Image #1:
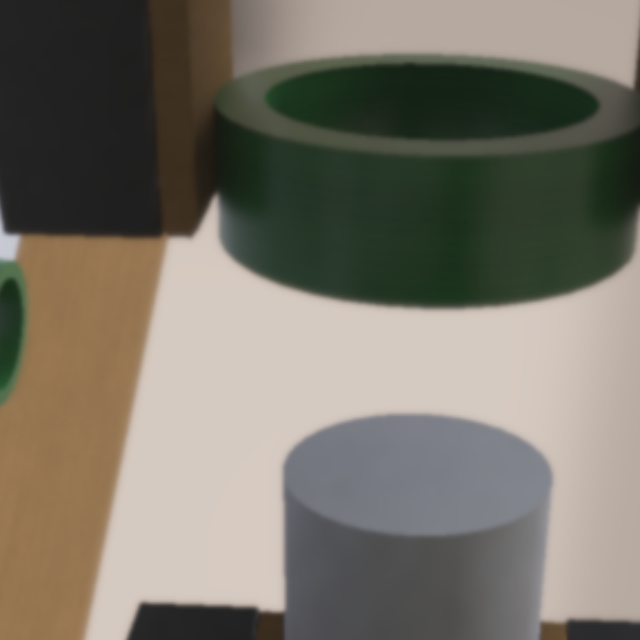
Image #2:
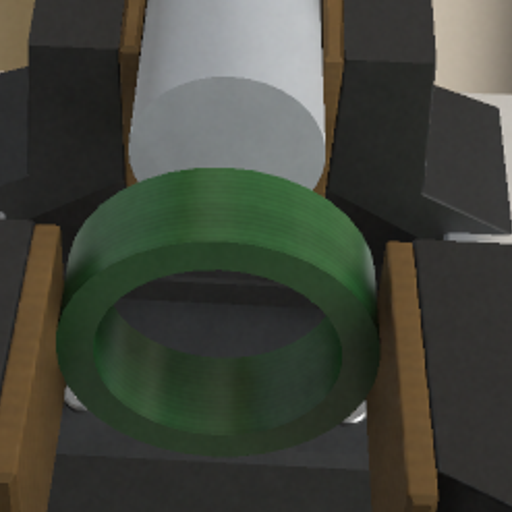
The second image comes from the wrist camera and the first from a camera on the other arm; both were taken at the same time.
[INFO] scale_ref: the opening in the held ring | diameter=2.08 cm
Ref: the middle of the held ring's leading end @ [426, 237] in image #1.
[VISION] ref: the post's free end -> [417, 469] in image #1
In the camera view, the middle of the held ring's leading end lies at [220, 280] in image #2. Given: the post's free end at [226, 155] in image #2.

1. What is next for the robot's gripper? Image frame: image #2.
It's lined up and straight, so push it straight on.
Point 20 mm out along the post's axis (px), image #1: [428, 190]
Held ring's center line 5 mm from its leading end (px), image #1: [429, 160]
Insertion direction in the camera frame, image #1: [-0.01, 0.86, 0.51]
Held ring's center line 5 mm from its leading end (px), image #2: [218, 322]
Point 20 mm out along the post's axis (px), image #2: [219, 305]
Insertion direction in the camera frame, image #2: [0.05, -0.65, 0.76]
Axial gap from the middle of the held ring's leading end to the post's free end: 16.9 mm
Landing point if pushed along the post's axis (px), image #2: [226, 155]
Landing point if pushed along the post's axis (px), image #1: [417, 469]
